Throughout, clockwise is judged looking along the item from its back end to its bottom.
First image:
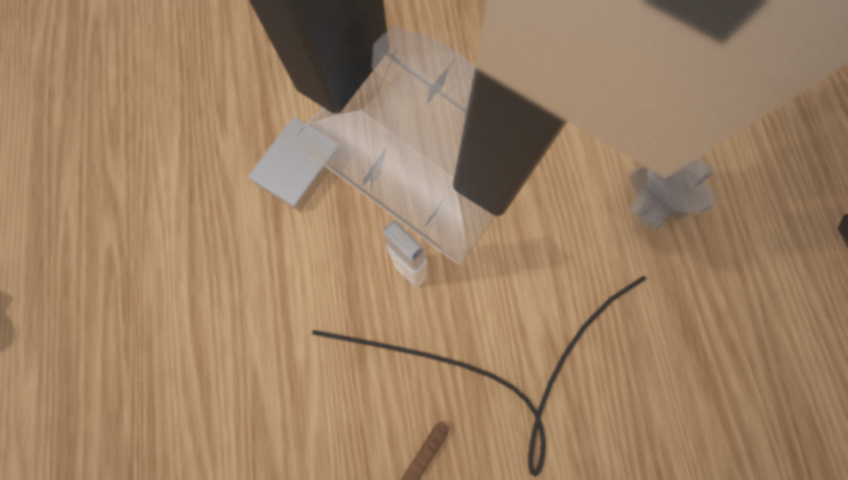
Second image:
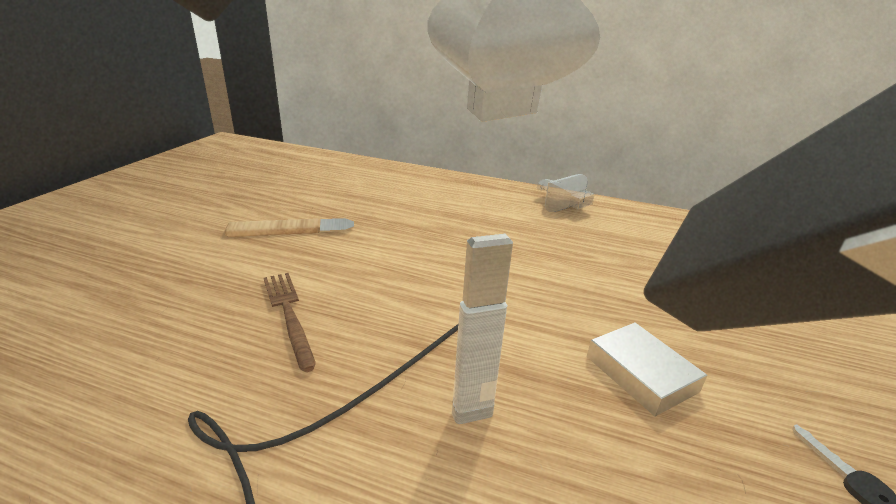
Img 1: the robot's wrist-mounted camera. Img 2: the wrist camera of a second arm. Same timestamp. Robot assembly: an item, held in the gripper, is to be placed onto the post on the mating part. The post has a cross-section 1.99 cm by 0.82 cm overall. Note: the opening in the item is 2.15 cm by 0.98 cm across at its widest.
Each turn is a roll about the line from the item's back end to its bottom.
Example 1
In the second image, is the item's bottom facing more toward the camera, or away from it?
away
